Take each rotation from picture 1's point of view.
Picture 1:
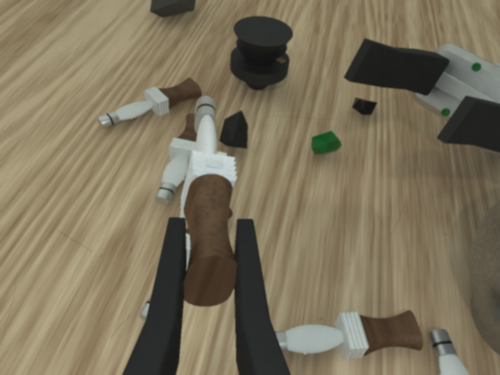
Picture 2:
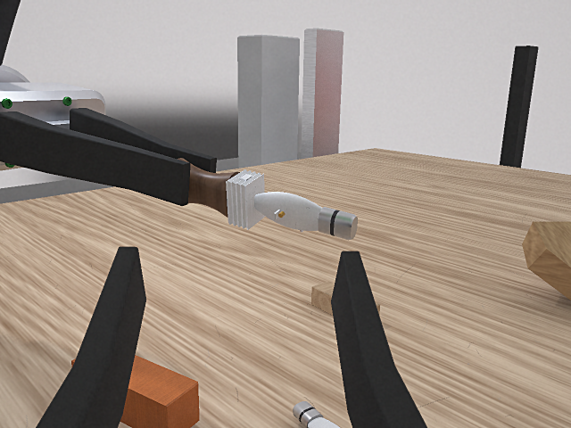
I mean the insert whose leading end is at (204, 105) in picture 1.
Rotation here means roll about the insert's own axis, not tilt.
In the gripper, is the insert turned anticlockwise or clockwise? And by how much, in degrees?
11.5° clockwise
